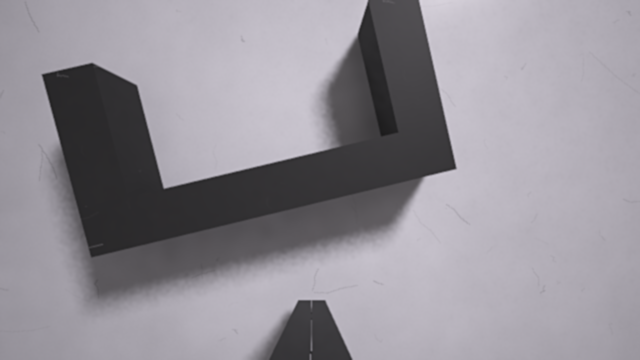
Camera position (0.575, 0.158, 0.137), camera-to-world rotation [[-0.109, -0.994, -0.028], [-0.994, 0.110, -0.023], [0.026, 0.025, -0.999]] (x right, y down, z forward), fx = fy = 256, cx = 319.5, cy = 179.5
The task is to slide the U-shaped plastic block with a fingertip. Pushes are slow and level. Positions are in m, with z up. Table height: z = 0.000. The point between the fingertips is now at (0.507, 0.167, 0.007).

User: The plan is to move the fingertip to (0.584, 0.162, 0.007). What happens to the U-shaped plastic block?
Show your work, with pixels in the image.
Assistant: The push goes from (311, 306) to (303, 156).
In the image, it goes mostly up.
The center of mass is at (267, 153).
The push's line passes right of the center of mass.
Pushing up, right of the center of mass, turns it counterclockwise.
Answer: It slides, and turns counterclockwise by about 10° (seen from above).

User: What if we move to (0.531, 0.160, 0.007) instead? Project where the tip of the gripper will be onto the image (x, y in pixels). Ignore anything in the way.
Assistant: (319, 259)

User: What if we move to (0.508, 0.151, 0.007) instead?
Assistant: (341, 300)
